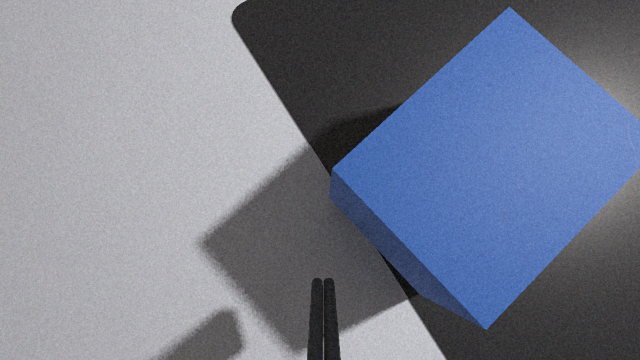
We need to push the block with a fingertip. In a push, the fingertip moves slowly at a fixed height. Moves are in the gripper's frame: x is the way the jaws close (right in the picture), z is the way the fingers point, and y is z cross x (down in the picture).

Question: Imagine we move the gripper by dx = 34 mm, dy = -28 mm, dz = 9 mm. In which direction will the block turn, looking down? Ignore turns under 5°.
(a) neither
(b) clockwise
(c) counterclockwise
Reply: a

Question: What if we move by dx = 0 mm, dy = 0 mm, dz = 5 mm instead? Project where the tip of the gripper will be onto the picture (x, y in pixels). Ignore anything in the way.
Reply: [323, 297]
